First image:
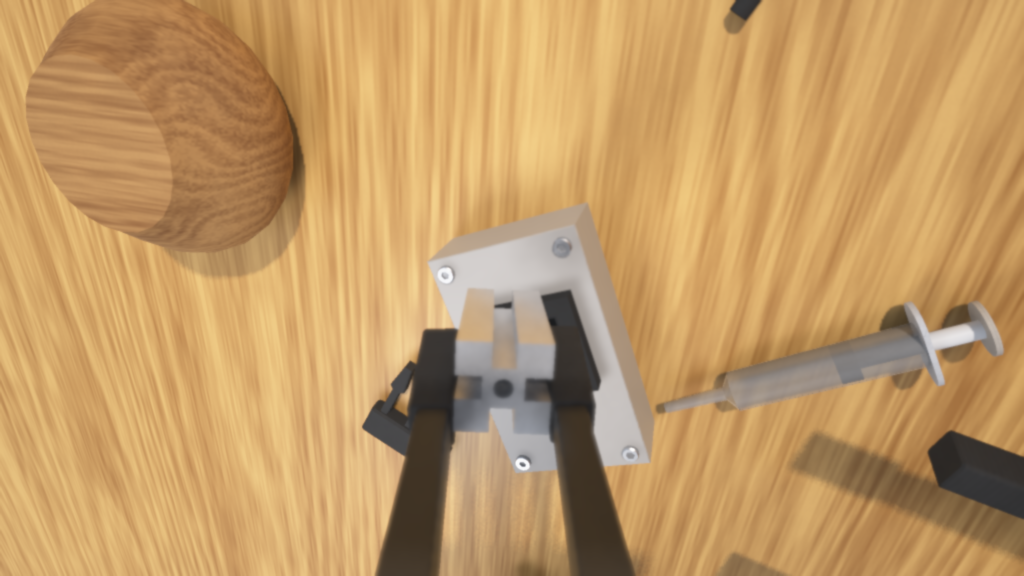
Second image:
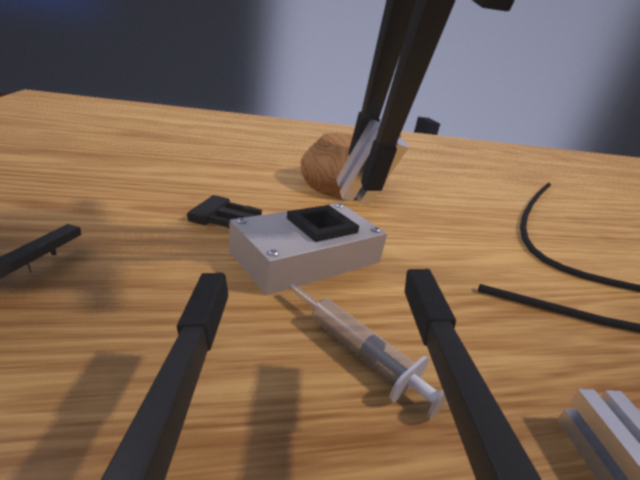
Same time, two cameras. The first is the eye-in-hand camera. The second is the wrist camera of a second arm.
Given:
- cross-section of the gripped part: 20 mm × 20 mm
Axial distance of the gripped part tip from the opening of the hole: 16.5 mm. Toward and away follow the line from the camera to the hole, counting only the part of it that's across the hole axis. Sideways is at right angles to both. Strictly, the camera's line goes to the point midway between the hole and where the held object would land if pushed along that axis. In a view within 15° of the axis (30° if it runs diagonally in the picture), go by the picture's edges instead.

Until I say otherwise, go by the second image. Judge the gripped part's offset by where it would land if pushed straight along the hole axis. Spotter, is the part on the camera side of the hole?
No

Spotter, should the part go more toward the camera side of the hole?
Yes

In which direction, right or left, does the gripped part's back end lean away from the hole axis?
right

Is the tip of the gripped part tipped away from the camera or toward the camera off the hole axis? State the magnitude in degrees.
away, 12°

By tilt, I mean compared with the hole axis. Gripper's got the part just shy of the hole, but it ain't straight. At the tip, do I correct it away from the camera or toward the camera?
Toward

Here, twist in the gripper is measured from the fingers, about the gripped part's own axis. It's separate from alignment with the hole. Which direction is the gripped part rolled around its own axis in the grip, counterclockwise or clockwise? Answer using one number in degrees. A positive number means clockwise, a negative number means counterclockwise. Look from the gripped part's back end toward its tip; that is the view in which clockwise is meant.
+4

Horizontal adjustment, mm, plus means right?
-15.8 mm

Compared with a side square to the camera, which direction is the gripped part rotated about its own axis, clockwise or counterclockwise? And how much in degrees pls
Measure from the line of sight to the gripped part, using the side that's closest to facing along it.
counterclockwise, 31°

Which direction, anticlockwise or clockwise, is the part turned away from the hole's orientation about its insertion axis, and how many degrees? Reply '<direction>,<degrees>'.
clockwise,21

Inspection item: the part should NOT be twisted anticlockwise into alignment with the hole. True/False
False
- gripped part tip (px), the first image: (501, 323)
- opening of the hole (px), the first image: (533, 353)
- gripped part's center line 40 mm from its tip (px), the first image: (503, 377)
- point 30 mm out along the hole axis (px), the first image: (506, 409)
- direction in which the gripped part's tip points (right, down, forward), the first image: [-0.03, -0.23, 0.97]
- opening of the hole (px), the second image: (323, 218)
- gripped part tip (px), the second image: (352, 192)
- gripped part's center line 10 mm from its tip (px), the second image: (359, 180)
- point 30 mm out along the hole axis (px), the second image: (330, 174)
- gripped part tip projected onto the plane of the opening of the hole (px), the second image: (348, 215)
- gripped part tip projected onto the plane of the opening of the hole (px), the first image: (517, 298)

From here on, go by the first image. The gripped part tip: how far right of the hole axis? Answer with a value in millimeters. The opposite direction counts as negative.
-12.8
